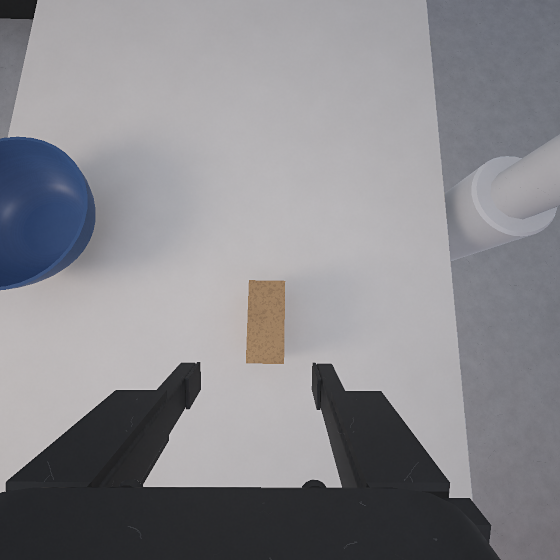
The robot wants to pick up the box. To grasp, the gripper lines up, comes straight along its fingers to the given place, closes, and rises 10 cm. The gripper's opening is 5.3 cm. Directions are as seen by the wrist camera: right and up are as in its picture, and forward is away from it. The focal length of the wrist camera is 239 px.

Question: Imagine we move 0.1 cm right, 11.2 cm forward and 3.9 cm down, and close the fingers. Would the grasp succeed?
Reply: No.

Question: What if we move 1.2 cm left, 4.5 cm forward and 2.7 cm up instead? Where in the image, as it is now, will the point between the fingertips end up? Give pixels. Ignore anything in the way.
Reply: [244, 307]

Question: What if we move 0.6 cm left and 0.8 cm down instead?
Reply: [243, 392]

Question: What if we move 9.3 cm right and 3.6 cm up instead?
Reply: [450, 299]

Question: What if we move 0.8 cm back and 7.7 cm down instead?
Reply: [254, 555]

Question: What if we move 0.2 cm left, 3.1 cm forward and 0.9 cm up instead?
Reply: [258, 339]

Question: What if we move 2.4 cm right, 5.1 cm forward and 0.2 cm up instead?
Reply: [299, 343]

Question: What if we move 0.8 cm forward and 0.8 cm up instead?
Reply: [258, 353]

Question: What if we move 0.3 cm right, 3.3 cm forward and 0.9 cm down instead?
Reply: [267, 368]
